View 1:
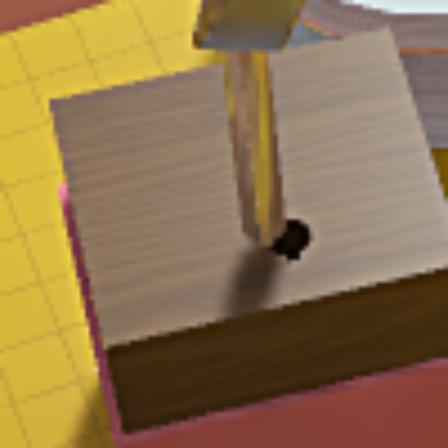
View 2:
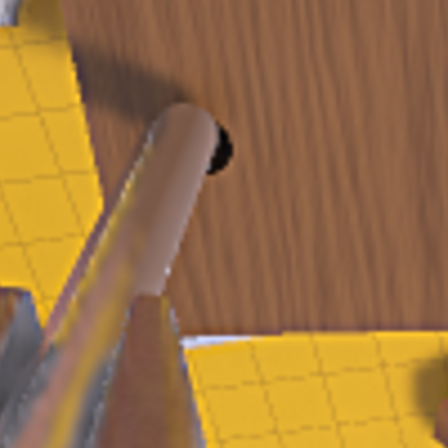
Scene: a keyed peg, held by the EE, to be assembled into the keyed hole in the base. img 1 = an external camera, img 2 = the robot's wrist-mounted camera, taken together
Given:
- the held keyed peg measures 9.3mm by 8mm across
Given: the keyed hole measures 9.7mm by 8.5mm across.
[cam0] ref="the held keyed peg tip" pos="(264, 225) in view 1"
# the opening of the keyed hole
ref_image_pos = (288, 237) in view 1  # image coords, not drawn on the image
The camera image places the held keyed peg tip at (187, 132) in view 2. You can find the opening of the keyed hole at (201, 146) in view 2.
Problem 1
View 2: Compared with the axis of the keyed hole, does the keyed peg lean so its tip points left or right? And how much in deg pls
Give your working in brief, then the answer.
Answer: Tip at (187, 132)
50 mm back along its center line: (102, 333)
If it were straight, that would be at (64, 322)
The difference has a component of 35.3 px right
At about 10.08 px/mm, that's 35.3 / 10.08 = 3.5 mm
Its tail end leans asin(3.5 / 50) = 4° that way, so its tip points left
So: left, 4 degrees
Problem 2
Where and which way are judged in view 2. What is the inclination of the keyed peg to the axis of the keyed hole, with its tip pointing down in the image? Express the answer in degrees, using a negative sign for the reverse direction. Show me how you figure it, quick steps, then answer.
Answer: Tip at (187, 132)
50 mm back along its center line: (102, 333)
If it were straight, that would be at (64, 322)
The difference has a component of 11.5 px down in the image
At about 8.91 px/mm, that's 11.5 / 8.91 = 1.3 mm
Its tail end leans asin(1.3 / 50) = 1° that way, so its tip points up in the image
So: -1
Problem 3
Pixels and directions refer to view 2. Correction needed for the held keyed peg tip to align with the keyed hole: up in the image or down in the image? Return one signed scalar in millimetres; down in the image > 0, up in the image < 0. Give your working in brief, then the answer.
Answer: Tip at (187, 132), keyed hole at (201, 146)
Gap along the axis ≈ 5.0 mm
Pushed straight in, it lands at (196, 118)
Its miss has a component of 28.5 px up in the image
Scale that way ≈ 7.0 px/mm
Offset = 28.5 / 7.0 = 4.1 mm
So: 4.1
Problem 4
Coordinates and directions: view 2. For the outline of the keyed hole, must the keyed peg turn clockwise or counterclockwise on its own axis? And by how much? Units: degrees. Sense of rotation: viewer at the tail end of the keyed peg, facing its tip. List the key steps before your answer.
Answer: Across its tip, its midline runs from (150, 131) to (223, 133)
Matched to the keyed hole, that would run from (151, 134) to (222, 130)
So it's rolled about 6° clockwise
So: counterclockwise, 6 degrees
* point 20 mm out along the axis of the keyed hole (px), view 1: (278, 169)
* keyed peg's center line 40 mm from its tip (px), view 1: (246, 71)
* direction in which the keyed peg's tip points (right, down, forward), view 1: [-0.05, 0.71, 0.70]
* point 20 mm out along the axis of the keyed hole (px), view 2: (163, 209)
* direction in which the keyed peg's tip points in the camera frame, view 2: [-0.06, -0.51, 0.86]
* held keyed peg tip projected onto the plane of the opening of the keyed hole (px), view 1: (266, 242)
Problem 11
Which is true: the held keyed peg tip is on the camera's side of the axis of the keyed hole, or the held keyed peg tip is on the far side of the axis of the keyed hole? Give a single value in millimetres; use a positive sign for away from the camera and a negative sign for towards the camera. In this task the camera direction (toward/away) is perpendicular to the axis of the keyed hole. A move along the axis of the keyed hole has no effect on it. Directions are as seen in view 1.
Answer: -0.5
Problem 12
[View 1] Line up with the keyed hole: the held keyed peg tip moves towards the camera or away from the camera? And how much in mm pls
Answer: away, 0.5 mm
